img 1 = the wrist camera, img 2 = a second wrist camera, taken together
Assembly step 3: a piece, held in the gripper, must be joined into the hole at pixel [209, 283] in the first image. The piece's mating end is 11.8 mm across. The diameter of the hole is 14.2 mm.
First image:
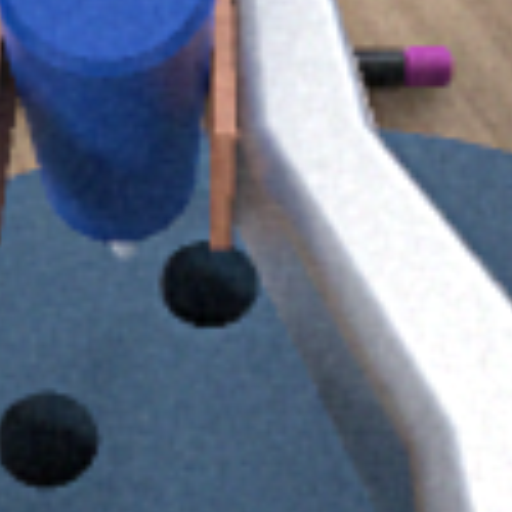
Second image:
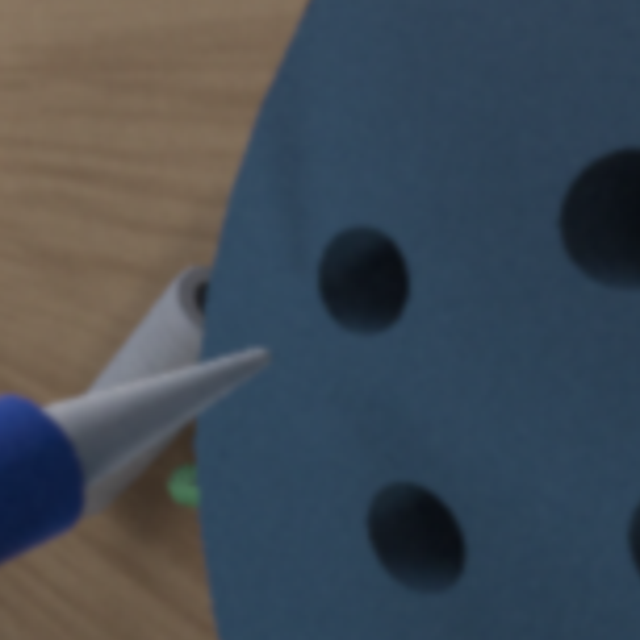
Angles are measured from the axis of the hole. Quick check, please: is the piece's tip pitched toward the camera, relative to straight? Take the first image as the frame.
No
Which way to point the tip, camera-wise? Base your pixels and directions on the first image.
Toward the camera.
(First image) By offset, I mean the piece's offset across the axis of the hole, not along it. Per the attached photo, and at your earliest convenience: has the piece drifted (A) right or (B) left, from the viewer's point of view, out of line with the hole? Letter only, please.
B
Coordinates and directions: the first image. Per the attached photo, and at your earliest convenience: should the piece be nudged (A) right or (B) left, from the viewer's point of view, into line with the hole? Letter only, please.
A
